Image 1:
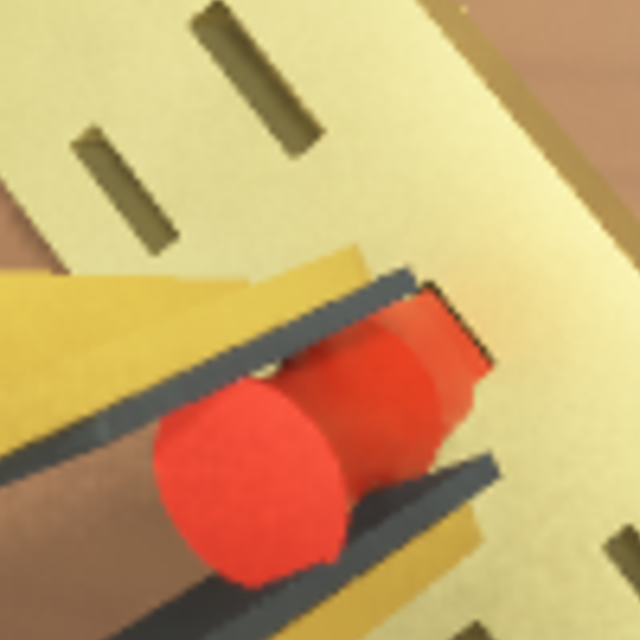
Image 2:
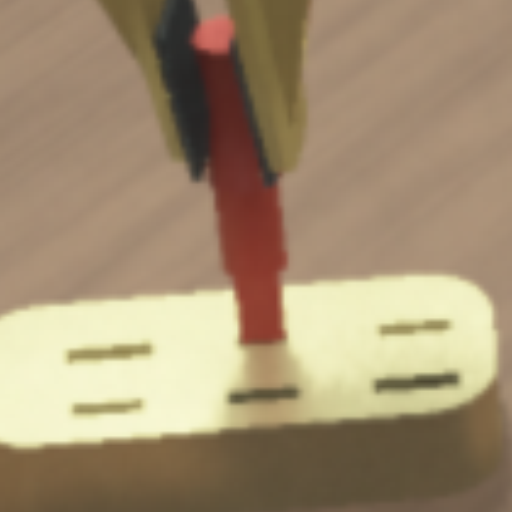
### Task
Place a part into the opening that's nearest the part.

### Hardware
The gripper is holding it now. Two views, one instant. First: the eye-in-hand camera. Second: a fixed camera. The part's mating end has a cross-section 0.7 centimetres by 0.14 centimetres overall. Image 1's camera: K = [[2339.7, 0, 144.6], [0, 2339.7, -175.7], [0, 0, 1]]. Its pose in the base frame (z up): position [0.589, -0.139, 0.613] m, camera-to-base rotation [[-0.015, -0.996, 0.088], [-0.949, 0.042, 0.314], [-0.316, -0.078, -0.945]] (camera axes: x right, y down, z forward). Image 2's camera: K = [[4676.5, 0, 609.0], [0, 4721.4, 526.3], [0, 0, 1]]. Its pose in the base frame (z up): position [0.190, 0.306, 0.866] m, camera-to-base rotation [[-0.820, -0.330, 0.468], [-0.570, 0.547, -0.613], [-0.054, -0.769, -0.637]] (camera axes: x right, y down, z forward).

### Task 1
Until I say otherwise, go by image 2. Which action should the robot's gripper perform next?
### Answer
It's lined up and straight, so push it straight in.
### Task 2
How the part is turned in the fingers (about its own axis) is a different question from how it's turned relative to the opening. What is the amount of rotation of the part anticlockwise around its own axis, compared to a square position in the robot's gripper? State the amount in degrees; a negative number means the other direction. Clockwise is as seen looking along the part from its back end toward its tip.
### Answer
+15.5
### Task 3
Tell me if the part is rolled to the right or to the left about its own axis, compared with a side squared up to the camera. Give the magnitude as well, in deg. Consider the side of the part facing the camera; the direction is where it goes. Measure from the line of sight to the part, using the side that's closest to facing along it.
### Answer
Can't tell exactly from this view: probably between 17.0° left and 24.0° right. I'd look again from closer, or from another side.
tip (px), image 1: [455, 333]
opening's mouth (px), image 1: [453, 329]
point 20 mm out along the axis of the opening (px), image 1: [392, 369]
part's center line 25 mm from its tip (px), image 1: [378, 389]
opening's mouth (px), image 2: [261, 340]
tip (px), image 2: [263, 339]
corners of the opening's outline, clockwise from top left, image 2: [236, 338], [287, 334], [287, 342], [236, 346]
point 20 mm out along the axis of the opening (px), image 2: [247, 230]
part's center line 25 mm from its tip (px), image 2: [247, 201]
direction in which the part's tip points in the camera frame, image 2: [0.04, 0.77, 0.64]
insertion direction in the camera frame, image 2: [0.05, 0.77, 0.64]
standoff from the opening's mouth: 0.2 mm
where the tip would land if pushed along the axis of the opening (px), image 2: [263, 340]
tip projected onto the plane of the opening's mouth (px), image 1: [455, 333]
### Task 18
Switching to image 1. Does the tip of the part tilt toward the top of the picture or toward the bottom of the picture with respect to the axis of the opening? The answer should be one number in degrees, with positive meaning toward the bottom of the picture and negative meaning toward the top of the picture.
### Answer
-0.4
